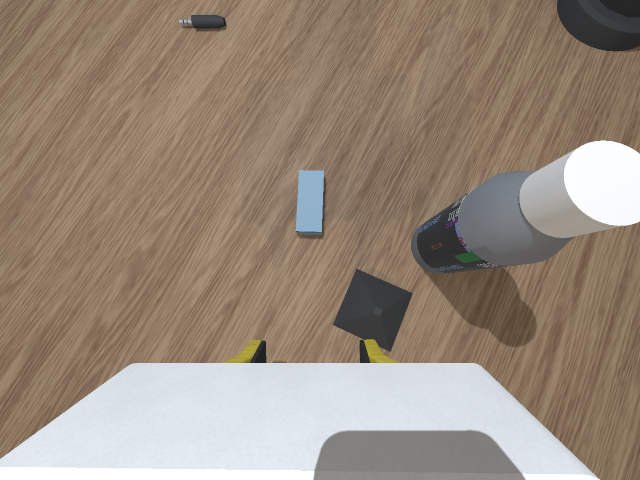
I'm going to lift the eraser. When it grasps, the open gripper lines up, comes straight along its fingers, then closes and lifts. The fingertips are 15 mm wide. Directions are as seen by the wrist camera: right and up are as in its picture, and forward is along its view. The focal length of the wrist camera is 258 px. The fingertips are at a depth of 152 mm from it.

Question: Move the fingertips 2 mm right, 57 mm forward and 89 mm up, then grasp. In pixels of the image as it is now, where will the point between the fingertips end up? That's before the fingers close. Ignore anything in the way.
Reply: [317, 212]

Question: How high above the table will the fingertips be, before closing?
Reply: 6 mm

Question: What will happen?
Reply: It's held firmly, and lifts cleanly.

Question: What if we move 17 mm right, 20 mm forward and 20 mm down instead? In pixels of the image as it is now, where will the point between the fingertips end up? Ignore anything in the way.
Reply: [338, 368]
